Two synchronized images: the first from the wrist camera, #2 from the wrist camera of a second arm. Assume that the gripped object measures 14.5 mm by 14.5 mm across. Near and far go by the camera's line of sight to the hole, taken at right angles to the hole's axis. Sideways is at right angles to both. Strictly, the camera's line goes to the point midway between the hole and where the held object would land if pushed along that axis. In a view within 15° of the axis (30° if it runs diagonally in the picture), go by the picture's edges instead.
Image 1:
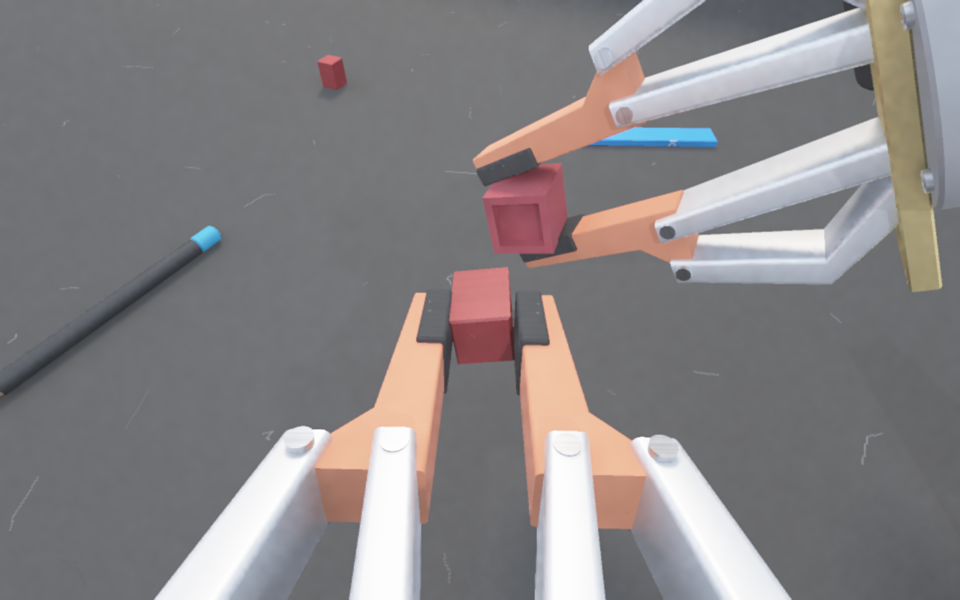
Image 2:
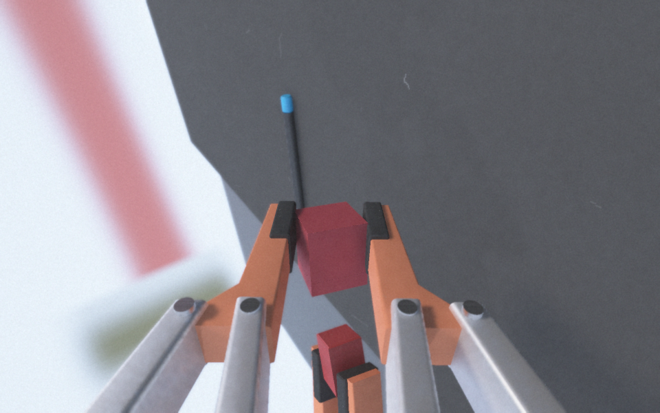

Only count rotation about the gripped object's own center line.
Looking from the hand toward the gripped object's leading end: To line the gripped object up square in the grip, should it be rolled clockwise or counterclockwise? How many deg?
7.4° clockwise

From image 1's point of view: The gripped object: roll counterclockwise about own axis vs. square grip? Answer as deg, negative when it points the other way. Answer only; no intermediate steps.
7.4

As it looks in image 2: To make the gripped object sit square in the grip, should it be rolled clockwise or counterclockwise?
Counterclockwise

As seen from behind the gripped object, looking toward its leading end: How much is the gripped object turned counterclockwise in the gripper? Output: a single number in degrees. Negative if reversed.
7.4
